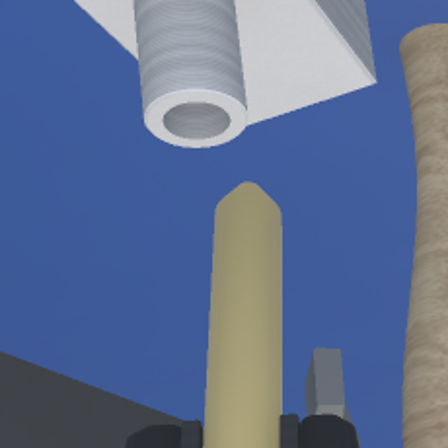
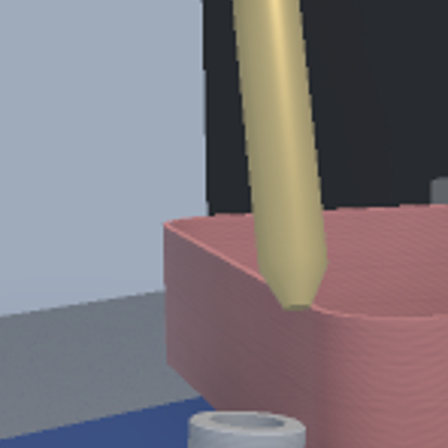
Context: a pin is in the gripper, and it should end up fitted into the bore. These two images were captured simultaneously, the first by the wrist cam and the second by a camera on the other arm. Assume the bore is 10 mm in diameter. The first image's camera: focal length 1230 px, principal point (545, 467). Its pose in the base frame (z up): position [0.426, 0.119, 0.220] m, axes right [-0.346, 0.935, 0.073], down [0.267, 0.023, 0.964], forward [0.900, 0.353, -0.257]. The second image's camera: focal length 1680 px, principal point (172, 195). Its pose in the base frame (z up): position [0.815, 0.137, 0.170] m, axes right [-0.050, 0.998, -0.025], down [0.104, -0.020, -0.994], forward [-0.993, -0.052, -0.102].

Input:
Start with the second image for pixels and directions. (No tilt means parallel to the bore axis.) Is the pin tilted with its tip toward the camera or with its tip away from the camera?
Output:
It's tilted 20° with its tip toward the camera.
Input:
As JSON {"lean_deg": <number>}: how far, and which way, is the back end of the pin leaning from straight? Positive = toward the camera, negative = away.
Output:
{"lean_deg": -20}
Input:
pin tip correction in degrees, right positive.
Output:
-9
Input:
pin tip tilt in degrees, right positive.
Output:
9
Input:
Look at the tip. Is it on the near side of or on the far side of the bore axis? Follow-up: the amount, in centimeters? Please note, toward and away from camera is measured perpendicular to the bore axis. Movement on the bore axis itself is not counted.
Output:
0.5 cm to the far side
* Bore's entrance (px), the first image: (196, 121)
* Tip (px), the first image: (249, 192)
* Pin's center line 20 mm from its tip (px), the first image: (246, 284)
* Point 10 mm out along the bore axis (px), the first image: (202, 179)
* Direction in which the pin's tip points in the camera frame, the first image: [-0.13, -0.77, 0.62]
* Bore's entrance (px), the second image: (247, 420)
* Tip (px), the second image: (297, 307)
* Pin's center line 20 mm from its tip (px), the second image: (282, 165)
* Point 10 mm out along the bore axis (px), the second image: (252, 345)
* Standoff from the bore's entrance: 1.5 cm
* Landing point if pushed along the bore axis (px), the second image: (290, 417)
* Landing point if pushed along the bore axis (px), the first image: (239, 105)
